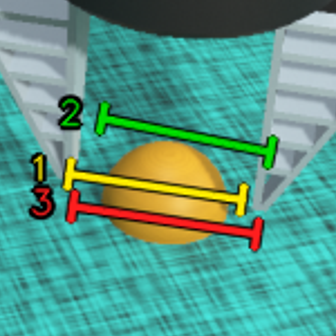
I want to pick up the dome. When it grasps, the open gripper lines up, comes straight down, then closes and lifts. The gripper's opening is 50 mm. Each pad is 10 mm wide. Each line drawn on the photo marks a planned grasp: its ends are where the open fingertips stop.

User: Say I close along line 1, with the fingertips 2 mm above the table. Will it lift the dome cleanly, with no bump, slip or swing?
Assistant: Yes
